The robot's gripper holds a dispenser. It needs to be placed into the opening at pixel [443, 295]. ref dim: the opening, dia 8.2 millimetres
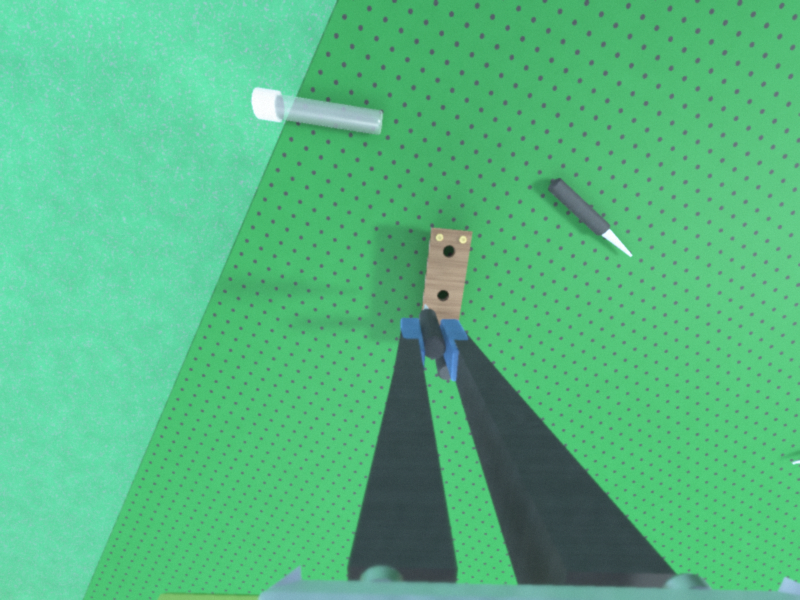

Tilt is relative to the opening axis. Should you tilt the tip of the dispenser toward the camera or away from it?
toward
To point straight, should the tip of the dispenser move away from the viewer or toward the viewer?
toward
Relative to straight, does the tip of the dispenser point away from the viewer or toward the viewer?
away
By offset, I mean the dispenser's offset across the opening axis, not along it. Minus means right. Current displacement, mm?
13 mm
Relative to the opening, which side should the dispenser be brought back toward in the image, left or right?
Right
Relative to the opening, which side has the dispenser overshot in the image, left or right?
Left
